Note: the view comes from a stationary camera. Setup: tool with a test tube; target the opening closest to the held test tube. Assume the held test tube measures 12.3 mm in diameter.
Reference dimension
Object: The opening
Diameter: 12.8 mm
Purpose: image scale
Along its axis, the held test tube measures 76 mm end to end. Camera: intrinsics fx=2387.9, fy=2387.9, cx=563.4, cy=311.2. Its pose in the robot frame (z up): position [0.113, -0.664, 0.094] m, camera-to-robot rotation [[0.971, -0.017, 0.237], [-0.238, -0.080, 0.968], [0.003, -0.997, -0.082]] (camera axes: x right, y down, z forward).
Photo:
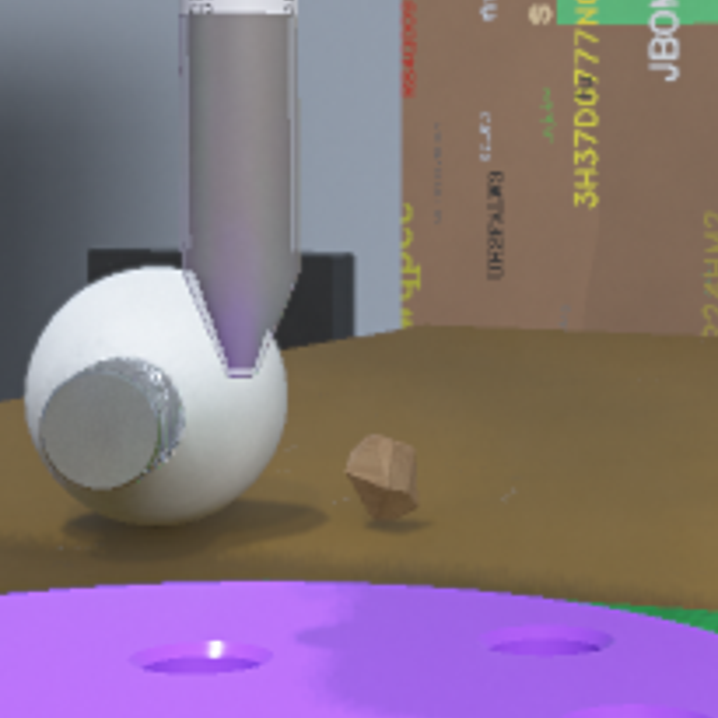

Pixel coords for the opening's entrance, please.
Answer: (201, 657)
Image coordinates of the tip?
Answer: (241, 376)
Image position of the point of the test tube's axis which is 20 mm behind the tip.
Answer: (239, 186)
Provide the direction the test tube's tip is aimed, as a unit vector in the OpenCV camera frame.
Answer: [0.00, 1.00, 0.08]
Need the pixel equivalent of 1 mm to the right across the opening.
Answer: 9.5
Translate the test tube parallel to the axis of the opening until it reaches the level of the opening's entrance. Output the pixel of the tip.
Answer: (243, 658)
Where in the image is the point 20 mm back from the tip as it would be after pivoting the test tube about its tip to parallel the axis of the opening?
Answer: (239, 186)
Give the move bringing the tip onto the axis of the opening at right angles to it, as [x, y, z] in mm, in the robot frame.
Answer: [-4.4, 1.2, 0.0]
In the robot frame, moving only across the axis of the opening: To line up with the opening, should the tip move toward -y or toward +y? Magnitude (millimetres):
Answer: 1.2 mm +y
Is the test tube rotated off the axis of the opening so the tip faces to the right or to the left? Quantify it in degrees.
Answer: 0°
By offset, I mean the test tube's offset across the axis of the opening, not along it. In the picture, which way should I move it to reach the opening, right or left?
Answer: left
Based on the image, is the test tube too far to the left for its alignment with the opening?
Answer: No
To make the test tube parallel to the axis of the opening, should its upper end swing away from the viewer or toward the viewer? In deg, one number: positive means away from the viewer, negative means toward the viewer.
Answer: 0
